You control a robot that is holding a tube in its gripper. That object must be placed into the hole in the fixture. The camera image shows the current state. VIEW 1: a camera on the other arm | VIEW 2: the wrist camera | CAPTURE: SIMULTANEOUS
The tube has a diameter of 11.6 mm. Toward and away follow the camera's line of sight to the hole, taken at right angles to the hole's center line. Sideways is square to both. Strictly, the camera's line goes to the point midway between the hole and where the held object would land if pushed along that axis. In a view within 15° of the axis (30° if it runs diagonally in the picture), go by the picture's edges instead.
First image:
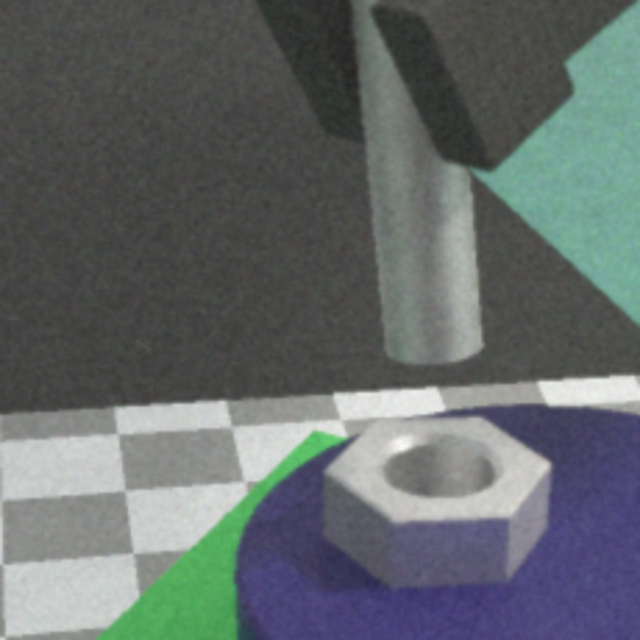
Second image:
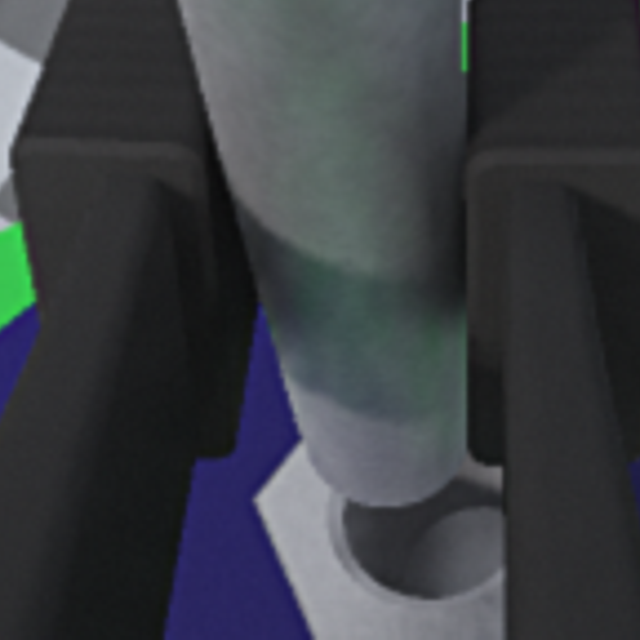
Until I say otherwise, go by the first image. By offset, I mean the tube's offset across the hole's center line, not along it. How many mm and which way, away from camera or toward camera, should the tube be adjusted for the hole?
1 mm away from the camera.

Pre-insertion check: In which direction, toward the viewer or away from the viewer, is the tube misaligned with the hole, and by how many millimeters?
Toward the viewer, 1 mm

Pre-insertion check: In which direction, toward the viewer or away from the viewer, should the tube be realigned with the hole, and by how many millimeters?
Away from the viewer, 1 mm

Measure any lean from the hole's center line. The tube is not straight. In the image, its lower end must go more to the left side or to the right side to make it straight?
left

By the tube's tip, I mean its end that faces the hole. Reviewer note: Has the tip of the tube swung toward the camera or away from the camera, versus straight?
The tip has swung 6.6° toward the camera.

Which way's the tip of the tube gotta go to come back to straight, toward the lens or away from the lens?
Away

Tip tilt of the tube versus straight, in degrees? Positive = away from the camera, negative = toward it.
-6.6°

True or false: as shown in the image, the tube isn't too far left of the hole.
False

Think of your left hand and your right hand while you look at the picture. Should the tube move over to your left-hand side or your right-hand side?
It should move over to the right-hand side.
